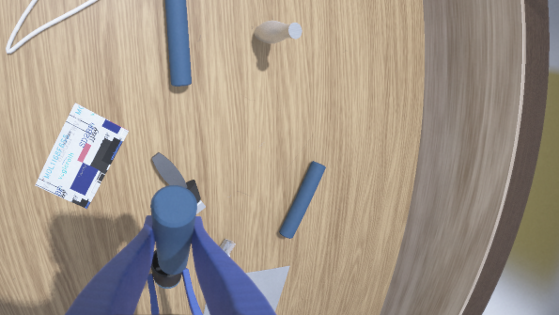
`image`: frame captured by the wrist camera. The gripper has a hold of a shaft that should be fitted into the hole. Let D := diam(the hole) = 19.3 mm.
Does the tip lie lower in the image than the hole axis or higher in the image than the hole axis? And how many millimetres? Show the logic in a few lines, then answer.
Tip at [172, 261], hole at [166, 261]
Gap along the axis ≈ 11.7 mm
Pushed straight in, it lands at [172, 265]
Its miss has a component of 3.8 px down in the image
Scale that way ≈ 1.41 px/mm
Offset = 3.8 / 1.41 = 2.7 mm
Answer: Lower, 2.7 mm
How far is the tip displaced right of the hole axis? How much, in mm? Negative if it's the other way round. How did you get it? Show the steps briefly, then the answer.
Tip at [172, 261], hole at [166, 261]
Gap along the axis ≈ 11.7 mm
Pushed straight in, it lands at [172, 265]
Its miss has a component of 6.3 px right
Scale that way ≈ 1.5 px/mm
Offset = 6.3 / 1.5 = 4.2 mm
Answer: 4.2
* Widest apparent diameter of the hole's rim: 29 px
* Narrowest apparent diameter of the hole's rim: 27 px
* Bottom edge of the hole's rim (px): [166, 275]
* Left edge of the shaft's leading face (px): [160, 261]
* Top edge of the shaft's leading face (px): [172, 249]
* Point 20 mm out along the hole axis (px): [166, 253]
